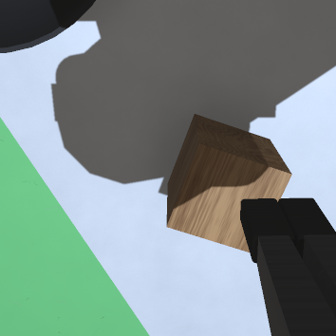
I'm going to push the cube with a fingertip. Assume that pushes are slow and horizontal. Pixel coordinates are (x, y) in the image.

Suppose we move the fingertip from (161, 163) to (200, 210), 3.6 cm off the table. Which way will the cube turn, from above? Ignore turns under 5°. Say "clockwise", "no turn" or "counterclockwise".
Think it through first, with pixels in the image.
In the image, it goes mostly down.
The center of mass is at (222, 179). Projected to the push's height, it's at (223, 183).
The push's line passes left of the center of mass.
Pushing down, left of the center of mass, turns it counterclockwise.
Answer: counterclockwise
